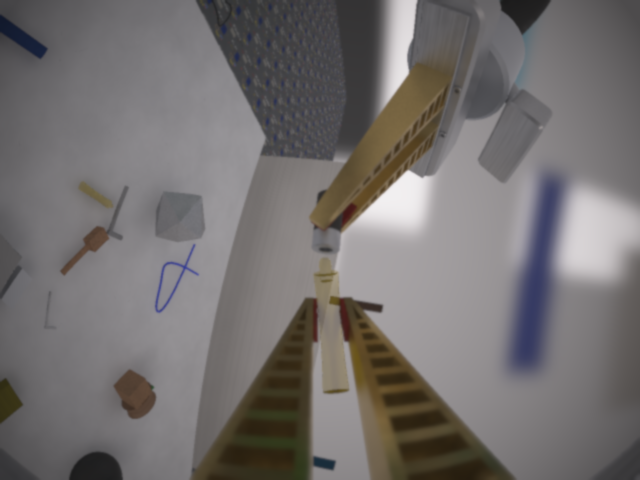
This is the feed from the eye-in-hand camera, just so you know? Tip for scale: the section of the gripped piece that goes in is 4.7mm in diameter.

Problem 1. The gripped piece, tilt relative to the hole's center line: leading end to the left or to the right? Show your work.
Leading end at (324,258)
50 mm back along its center line: (335,389)
If it were straight, that would be at (311,389)
The difference has a component of 24.1 px to the right
At about 2.79 px/mm, that's 24.1 / 2.79 = 8.6 mm
Its rear end leans asin(8.6 / 50) = 10° that way, so its leading end points to the left
Answer: Left
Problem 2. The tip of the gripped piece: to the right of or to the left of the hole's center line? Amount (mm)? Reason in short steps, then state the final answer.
Leading end at (324,258), hole at (325,249)
Gap along the axis ≈ 2.8 mm
Pushed straight in, it lands at (325,251)
Its miss has a component of 0.2 px to the left
Scale that way ≈ 2.57 px/mm
Offset = 0.2 / 2.57 = 0.1 mm
Answer: 0.1 mm left
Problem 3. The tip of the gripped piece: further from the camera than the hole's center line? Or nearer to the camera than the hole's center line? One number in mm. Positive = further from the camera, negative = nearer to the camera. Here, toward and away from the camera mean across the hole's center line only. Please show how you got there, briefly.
Leading end at (324,258), hole at (325,249)
Gap along the axis ≈ 2.8 mm
Pushed straight in, it lands at (325,251)
Its miss has a component of 2.0 px further from the camera
Scale that way ≈ 0.86 px/mm
Offset = 2.0 / 0.86 = 2.3 mm
Answer: 2.3
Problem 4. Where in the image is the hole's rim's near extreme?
(325,247)
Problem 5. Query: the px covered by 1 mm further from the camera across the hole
0.9
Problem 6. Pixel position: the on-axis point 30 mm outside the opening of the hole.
(318,328)
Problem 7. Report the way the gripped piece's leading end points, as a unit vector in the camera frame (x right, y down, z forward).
[-0.08, -0.93, 0.37]
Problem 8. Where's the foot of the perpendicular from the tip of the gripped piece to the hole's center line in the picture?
(324,256)
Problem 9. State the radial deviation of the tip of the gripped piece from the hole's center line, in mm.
2.3
